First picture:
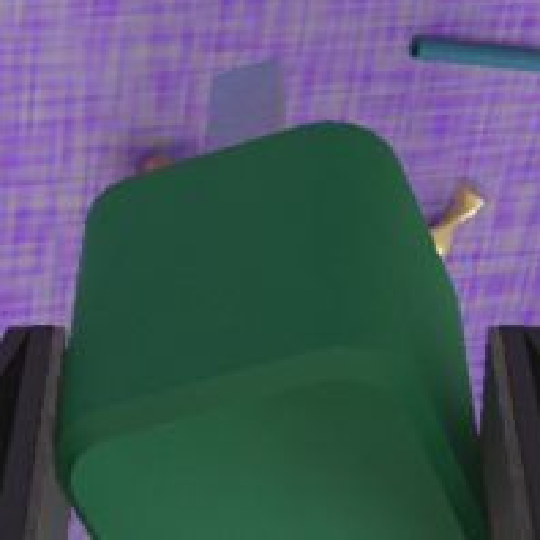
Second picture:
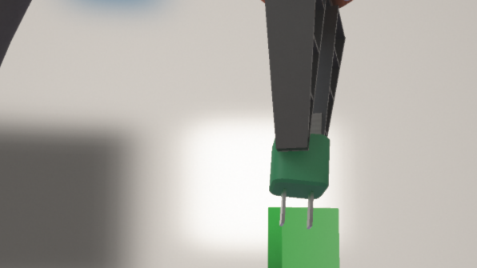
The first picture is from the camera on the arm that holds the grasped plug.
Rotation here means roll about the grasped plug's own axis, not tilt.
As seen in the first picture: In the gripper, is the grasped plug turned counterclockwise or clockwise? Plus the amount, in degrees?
Counterclockwise, 20.7 degrees
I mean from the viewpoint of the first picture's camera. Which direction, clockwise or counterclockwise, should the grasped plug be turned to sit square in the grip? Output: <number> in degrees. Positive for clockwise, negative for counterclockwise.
20.7
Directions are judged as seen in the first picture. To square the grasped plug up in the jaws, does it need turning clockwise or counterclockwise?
Clockwise
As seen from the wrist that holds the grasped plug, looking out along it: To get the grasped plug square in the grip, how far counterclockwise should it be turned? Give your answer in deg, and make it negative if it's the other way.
-20.7
